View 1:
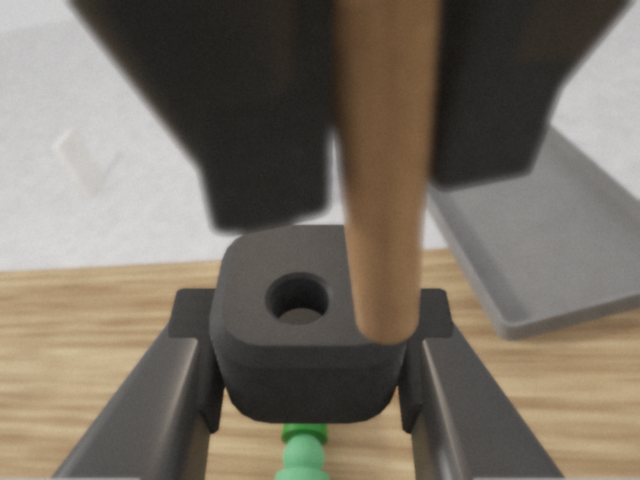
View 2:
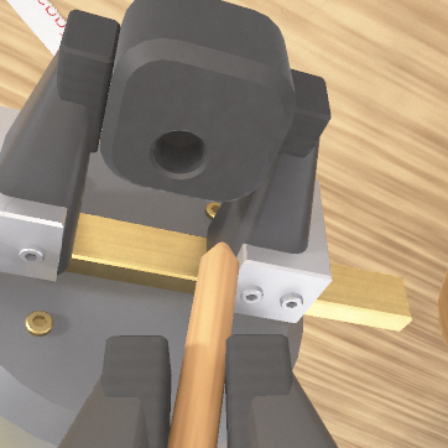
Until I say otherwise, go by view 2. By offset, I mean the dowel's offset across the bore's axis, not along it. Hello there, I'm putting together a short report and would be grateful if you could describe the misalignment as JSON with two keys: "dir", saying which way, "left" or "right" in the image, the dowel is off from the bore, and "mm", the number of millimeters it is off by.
{"dir": "right", "mm": 6.0}
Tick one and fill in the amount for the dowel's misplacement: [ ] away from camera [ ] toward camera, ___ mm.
Away from camera, 11.9 mm
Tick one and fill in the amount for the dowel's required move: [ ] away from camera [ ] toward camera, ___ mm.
Toward camera, 11.9 mm
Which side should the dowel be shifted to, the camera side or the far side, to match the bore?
The camera side, 11.9 mm.
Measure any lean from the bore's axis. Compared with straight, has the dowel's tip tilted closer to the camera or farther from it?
Closer to the camera.
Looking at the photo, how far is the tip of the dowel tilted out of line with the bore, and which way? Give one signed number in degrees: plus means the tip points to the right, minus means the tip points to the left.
8°
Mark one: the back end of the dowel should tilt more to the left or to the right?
right
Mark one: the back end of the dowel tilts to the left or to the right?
left
